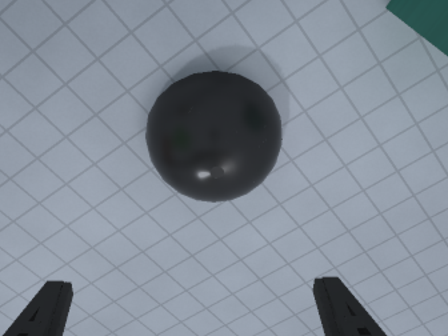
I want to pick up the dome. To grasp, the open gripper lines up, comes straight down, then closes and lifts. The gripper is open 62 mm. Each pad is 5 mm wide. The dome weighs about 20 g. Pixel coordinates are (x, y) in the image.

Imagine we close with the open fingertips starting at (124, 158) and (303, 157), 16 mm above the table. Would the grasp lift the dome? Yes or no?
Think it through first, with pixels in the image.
Way in: clear.
The fingers overlap it by 9 mm from their tips.
They meet a corner or a slope.
That's too steep for friction to hold.
Answer: No
